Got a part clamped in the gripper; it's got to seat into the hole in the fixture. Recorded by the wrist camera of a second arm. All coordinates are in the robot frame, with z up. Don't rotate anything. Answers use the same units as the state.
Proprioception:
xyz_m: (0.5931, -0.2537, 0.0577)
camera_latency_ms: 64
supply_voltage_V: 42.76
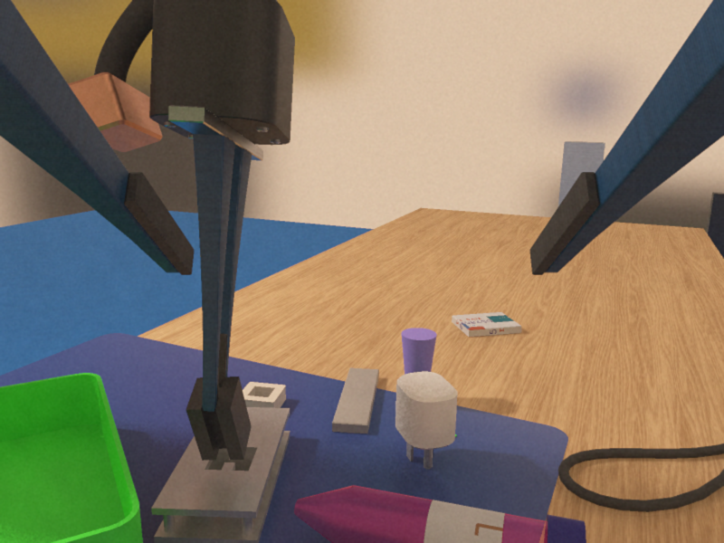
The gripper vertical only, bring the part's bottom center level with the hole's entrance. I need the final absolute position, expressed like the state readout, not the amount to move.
(0.5931, -0.2537, 0.0449)
